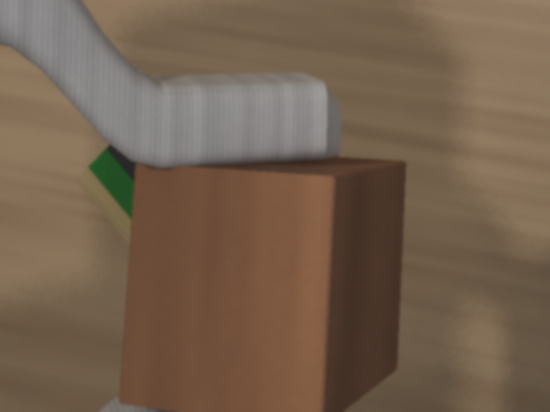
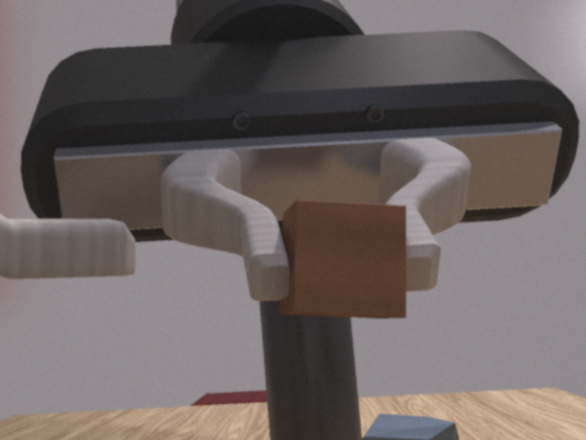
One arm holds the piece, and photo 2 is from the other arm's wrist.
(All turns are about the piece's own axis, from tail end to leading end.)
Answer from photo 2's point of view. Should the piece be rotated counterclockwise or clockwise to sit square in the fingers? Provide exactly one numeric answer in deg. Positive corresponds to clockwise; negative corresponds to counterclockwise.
-6.4

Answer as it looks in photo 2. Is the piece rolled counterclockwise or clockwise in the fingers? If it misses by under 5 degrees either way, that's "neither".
clockwise

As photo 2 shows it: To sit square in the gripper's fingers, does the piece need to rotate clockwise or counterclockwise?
counterclockwise

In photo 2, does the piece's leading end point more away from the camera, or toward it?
toward

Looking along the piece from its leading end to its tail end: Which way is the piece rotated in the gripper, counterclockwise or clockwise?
clockwise
